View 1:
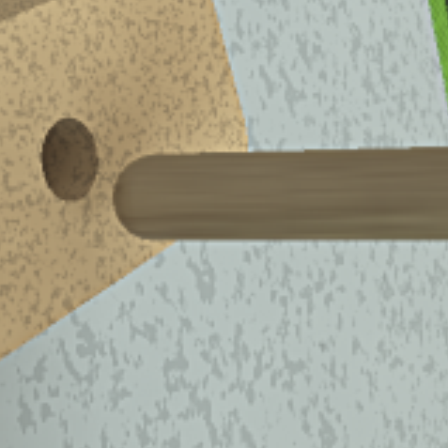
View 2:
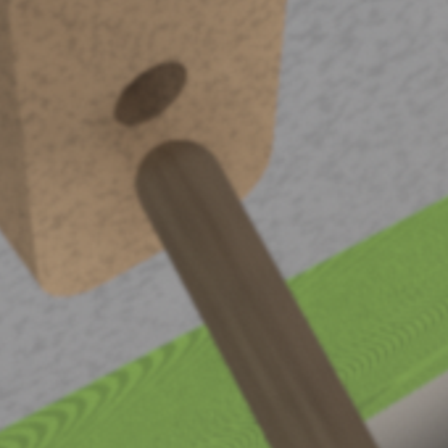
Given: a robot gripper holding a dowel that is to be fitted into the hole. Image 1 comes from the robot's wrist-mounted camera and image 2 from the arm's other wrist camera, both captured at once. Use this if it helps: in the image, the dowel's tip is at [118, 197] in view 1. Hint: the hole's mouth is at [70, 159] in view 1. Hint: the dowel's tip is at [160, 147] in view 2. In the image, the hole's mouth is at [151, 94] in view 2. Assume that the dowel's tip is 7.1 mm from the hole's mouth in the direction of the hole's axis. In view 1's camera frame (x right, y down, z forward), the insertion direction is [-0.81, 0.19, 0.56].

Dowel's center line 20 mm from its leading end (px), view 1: [308, 195]
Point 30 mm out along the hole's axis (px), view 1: [316, 135]
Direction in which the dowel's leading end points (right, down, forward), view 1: [-0.91, 0.11, 0.41]
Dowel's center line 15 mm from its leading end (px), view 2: [235, 286]
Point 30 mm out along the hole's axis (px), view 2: [339, 323]
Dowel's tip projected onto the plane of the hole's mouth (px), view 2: [118, 96]
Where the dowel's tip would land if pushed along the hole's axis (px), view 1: [65, 201]

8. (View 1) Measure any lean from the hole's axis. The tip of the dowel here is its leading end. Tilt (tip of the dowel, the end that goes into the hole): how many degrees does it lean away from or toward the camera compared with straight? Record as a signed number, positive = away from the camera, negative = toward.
-11°

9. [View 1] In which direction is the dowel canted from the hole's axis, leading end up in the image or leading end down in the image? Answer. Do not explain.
Up

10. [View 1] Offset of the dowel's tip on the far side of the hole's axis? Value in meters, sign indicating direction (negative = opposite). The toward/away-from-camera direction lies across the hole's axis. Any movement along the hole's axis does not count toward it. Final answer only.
-0.0011

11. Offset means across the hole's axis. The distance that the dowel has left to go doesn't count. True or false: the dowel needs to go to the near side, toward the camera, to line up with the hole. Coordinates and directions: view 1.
False

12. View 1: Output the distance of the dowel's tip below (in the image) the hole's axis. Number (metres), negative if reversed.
0.0041

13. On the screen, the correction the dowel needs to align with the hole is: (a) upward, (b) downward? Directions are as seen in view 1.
(a) upward

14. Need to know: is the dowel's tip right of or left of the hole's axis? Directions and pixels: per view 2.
Left

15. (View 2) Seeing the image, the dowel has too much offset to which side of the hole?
The left
